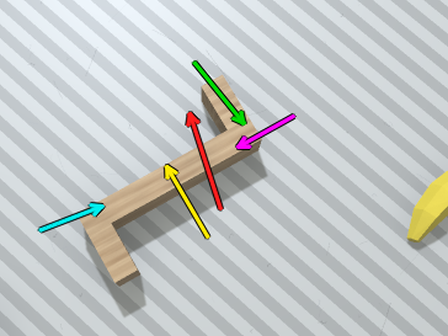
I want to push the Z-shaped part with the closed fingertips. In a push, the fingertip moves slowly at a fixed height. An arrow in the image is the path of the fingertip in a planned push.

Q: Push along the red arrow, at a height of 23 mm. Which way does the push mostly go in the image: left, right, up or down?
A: up

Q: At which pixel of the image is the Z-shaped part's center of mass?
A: [170, 180]

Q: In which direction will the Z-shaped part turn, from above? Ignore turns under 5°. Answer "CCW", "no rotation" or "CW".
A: CCW
